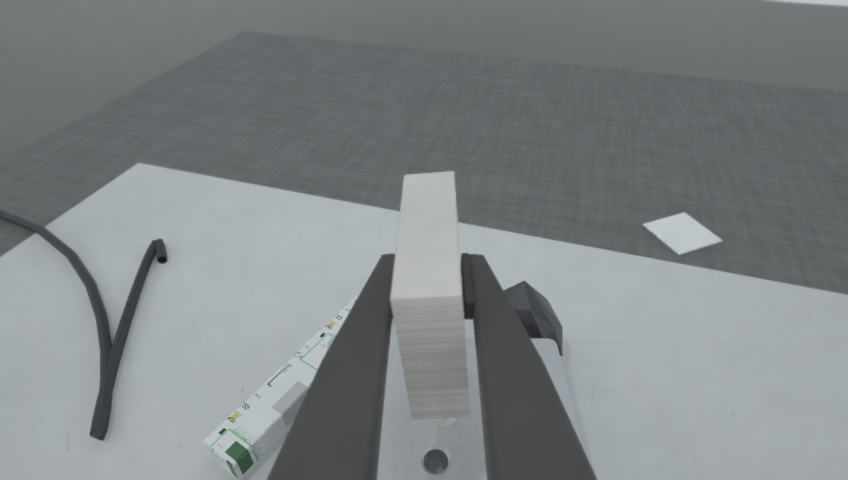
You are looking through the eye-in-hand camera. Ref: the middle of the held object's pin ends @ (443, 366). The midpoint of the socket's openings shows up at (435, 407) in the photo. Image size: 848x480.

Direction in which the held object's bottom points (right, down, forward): [0.10, 0.81, 0.57]
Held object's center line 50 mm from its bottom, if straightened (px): (446, 265)
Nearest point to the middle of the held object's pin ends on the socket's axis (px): (436, 371)
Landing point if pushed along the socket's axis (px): (442, 402)
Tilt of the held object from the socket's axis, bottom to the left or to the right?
Right
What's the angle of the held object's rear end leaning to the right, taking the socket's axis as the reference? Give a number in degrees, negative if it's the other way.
-5
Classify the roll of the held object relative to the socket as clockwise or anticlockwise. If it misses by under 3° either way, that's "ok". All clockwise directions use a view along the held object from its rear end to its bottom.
ok
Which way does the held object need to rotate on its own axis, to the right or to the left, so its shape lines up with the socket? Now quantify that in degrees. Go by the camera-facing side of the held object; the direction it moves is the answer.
0°
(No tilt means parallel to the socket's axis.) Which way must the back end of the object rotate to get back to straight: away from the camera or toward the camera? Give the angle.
Toward the camera, 4°
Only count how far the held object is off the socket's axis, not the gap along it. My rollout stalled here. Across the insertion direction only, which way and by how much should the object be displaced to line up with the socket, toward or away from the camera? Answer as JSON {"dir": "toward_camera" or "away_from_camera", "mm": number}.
{"dir": "toward_camera", "mm": 2}
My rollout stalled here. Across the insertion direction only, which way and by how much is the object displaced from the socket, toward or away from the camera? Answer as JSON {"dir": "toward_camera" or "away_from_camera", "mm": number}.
{"dir": "away_from_camera", "mm": 2}
